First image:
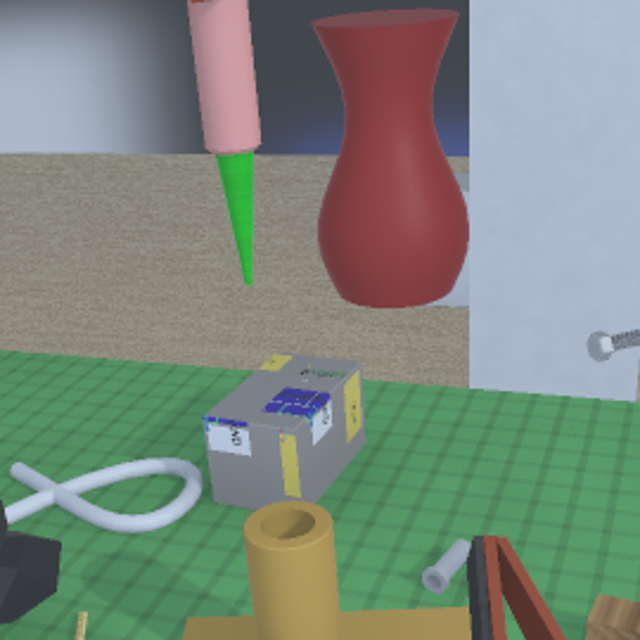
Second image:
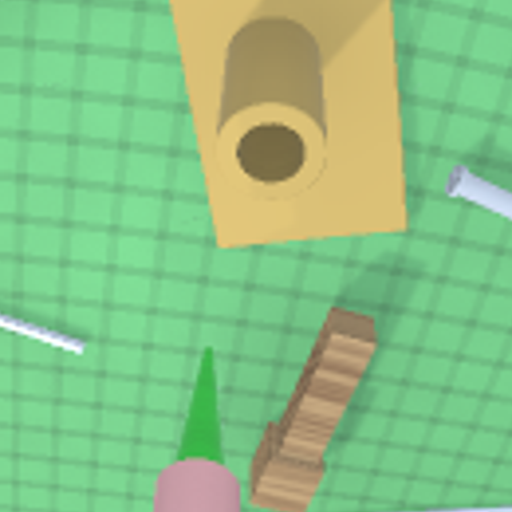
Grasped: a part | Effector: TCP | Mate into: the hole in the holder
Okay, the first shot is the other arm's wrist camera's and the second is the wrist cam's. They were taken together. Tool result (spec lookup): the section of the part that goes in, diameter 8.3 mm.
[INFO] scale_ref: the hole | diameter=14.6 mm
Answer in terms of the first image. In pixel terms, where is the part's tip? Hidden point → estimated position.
[249, 284]

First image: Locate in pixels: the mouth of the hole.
[287, 523]

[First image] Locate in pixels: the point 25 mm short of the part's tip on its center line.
[236, 171]

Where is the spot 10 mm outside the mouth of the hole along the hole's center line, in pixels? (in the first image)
[284, 491]

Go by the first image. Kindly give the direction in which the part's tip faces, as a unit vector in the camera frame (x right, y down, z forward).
[0.07, 0.88, 0.48]

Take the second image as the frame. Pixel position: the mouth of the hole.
[271, 153]

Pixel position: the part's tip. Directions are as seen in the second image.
[208, 351]

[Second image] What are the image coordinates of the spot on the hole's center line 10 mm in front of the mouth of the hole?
[270, 175]

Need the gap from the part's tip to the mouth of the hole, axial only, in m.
0.0696

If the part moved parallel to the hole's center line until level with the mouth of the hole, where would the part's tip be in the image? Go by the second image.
[226, 150]

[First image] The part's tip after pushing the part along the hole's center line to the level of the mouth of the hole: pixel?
[277, 543]

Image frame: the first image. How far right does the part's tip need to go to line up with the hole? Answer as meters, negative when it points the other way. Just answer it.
0.0031

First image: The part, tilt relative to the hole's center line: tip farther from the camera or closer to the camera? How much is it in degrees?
0°

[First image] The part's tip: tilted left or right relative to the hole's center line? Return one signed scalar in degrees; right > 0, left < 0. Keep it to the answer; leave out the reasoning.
0

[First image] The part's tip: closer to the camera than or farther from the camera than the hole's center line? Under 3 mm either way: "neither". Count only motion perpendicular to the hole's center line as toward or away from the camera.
closer

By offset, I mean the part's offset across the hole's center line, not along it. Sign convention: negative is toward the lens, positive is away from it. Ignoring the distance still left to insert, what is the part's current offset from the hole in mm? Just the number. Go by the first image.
-8.9
